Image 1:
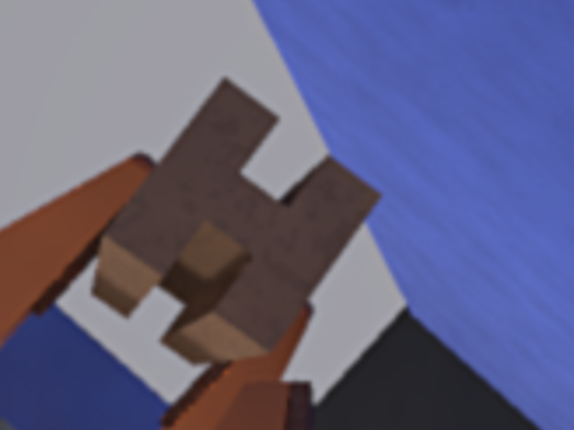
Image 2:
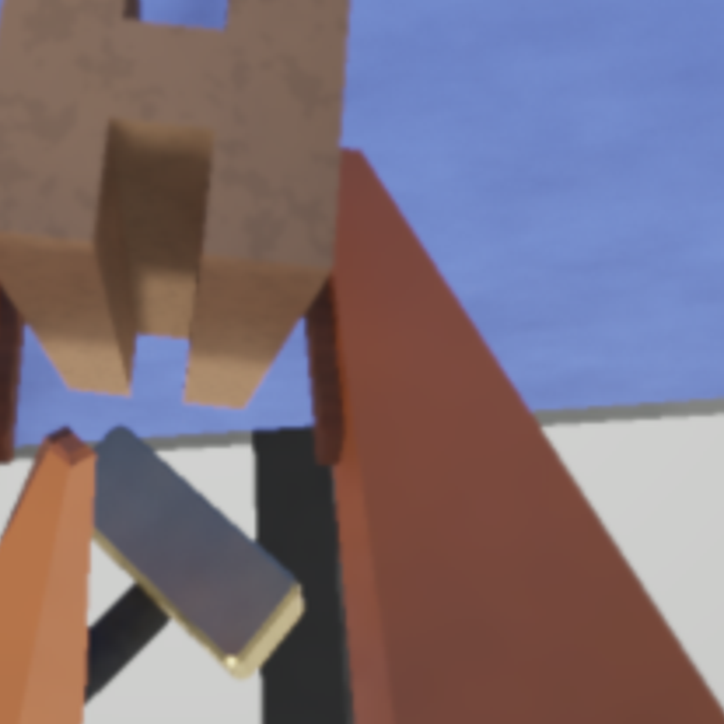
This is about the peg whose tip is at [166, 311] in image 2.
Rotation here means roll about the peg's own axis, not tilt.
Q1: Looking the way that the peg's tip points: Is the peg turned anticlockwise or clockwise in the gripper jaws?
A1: Clockwise

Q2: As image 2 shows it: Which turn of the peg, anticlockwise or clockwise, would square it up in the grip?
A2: Anticlockwise

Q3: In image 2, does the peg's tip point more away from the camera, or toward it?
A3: Away
